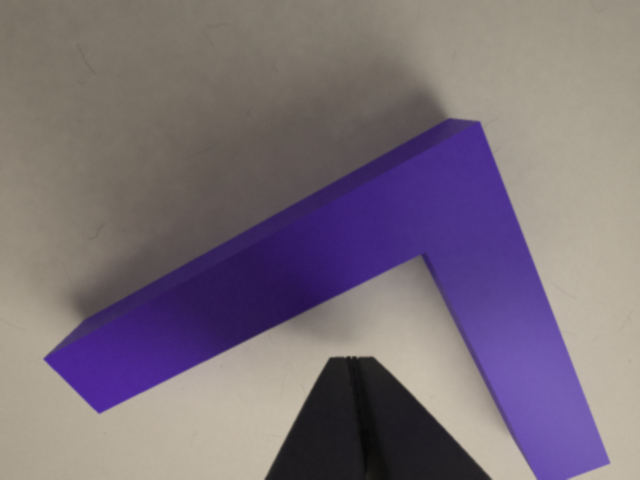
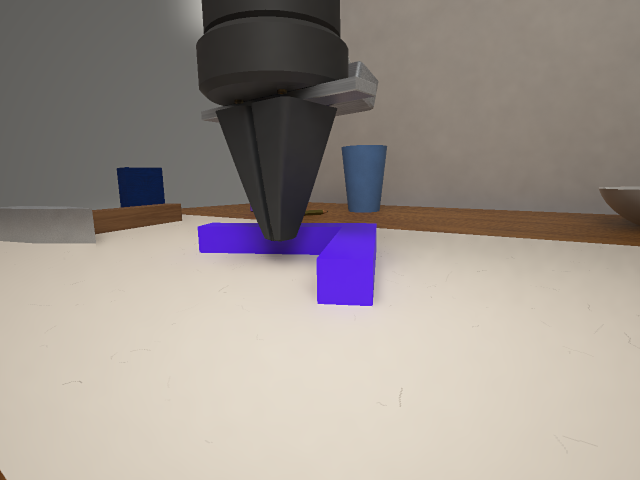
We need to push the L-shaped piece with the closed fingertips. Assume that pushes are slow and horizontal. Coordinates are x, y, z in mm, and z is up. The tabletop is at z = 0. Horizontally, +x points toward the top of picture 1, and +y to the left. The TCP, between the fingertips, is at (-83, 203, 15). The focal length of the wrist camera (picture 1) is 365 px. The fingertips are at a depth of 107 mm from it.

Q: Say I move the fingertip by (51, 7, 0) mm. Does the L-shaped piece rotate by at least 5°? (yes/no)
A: yes
